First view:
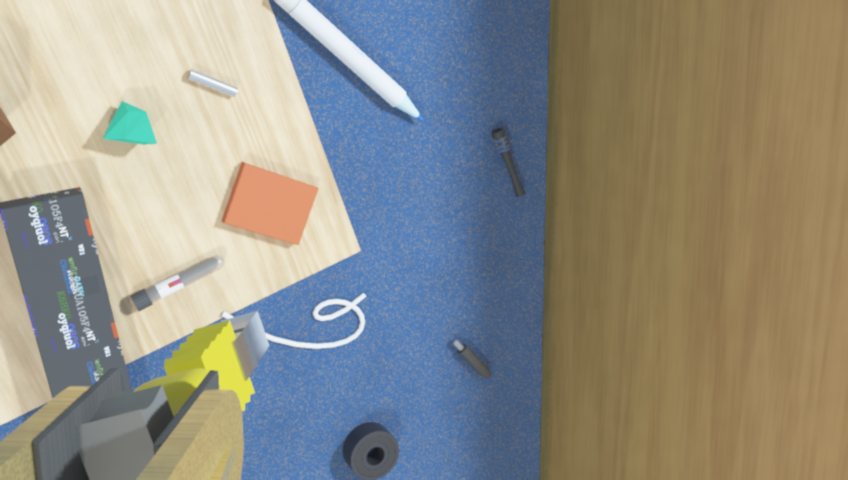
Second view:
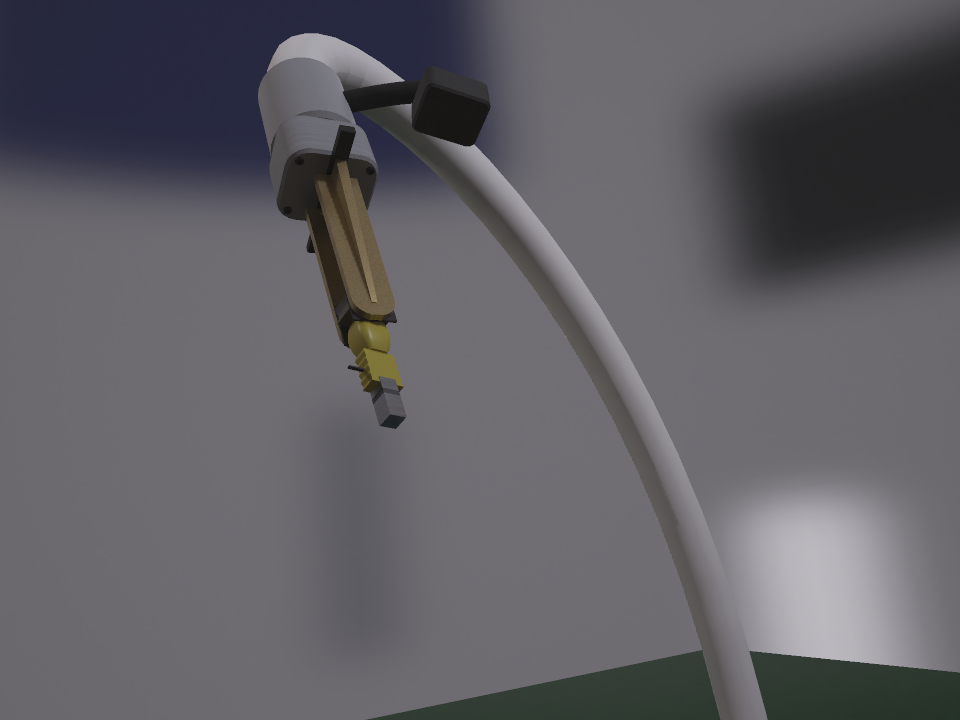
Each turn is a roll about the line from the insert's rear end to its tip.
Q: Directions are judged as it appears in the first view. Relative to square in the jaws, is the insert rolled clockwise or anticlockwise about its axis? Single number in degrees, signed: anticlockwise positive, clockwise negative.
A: 16
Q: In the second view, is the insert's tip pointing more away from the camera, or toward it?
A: toward
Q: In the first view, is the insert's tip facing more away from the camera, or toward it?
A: away
